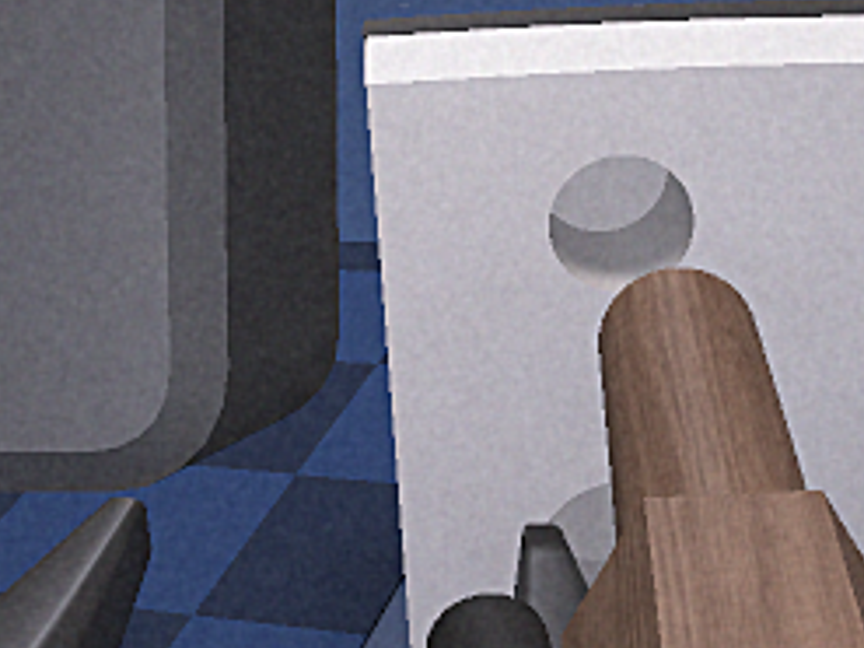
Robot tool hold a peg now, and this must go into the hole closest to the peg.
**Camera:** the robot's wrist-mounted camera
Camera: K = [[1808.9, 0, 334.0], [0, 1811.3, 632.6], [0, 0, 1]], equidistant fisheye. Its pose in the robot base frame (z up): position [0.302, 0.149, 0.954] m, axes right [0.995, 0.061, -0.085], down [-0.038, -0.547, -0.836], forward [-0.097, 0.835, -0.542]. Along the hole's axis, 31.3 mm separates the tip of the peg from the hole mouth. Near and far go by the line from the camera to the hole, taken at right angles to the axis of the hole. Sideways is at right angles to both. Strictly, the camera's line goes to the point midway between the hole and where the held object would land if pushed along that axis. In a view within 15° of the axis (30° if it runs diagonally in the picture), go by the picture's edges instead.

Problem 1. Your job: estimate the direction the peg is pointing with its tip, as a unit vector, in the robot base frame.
[0.03, 1.00, -0.04]
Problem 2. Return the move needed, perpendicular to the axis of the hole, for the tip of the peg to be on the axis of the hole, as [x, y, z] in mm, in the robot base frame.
[-3.3, -0.1, 4.5]
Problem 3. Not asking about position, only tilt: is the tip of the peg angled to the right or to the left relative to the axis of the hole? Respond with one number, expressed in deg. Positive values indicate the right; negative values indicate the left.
+3
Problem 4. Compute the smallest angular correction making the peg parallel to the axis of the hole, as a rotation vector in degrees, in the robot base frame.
[2, 0, 4]
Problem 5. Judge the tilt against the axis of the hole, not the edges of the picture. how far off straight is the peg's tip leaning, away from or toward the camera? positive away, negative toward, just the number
+3°
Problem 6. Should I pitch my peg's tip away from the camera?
No.
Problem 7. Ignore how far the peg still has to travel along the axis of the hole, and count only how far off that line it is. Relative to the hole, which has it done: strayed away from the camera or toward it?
away
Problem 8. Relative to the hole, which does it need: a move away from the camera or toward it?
toward
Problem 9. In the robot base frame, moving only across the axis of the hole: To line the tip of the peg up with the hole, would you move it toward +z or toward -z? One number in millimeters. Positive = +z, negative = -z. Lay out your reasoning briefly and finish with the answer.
Move to the right ≈ -1.7 mm, along [0.95, 0.04, 0.31]
Move further from the camera ≈ -5.3 mm, along [0.31, 0.01, -0.95]
z: -1.7 × 0.31 + -5.3 × -0.95 = 4.5 mm
So: +4.5
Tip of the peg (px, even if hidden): (677, 340)
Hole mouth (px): (621, 224)
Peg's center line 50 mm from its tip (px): (713, 520)
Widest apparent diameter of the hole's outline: 146 px
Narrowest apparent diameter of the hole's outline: 135 px
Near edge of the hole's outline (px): (597, 159)
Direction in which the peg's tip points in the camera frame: [0.10, -0.52, 0.85]
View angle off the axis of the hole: 21°
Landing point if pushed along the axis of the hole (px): (644, 252)
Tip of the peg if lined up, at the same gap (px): (652, 309)
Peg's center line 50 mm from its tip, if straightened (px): (748, 535)
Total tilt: 5°
